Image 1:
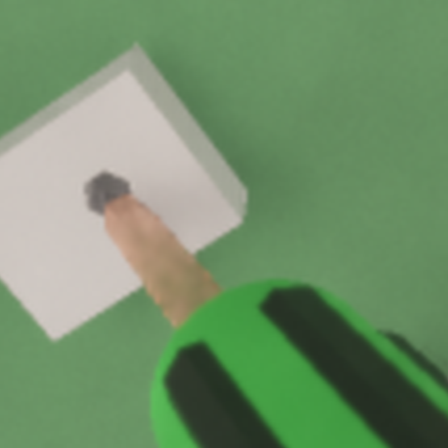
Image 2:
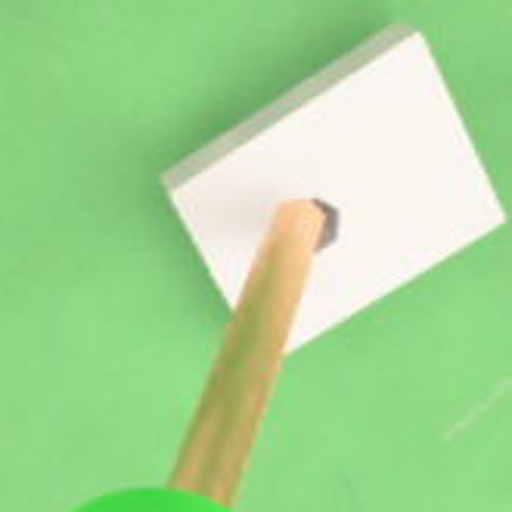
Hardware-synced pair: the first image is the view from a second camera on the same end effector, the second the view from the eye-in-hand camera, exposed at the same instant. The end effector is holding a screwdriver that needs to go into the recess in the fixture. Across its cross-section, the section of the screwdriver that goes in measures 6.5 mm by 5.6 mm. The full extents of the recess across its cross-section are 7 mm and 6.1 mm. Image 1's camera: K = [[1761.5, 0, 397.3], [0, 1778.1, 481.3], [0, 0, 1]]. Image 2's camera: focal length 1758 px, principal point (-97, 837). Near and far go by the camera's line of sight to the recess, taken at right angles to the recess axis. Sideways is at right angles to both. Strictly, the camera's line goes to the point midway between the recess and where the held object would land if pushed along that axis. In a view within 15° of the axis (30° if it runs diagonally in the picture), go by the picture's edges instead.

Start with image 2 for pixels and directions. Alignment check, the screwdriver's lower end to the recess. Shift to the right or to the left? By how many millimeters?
Right, 3 mm
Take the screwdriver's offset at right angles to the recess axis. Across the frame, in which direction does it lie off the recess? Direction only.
left
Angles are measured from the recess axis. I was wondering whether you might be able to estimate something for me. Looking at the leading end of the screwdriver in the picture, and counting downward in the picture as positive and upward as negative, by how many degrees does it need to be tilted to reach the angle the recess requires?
+11°
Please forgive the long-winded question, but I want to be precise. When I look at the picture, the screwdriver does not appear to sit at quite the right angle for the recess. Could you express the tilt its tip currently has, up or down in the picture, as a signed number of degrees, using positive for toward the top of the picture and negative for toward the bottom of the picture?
+11°
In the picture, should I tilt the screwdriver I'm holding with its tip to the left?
Yes
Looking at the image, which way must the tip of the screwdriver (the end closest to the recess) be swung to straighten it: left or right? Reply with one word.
left
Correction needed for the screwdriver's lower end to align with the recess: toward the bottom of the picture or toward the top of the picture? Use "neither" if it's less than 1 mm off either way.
Down
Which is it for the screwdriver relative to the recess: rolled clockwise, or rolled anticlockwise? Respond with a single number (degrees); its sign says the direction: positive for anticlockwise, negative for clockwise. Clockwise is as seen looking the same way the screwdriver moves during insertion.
-14
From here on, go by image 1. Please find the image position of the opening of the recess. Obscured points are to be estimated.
(108, 195)
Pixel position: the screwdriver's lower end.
(125, 217)
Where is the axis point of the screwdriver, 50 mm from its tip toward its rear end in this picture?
(205, 316)
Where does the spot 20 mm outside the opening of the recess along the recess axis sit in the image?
(85, 260)
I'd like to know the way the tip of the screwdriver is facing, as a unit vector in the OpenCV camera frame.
[-0.30, -0.34, 0.89]
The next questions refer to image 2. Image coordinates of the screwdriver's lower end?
(298, 221)
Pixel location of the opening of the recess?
(313, 226)
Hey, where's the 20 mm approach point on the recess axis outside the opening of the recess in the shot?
(349, 270)
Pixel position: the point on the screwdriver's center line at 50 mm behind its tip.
(221, 433)
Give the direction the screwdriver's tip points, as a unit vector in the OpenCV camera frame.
[0.30, -0.65, 0.69]
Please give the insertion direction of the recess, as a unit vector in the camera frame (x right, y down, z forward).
[0.00, -0.53, 0.85]
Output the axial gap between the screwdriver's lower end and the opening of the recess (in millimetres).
4 mm
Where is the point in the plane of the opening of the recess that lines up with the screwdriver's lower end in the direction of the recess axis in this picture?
(292, 213)
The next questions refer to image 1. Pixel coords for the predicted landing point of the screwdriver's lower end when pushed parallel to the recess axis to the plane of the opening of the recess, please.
(129, 206)
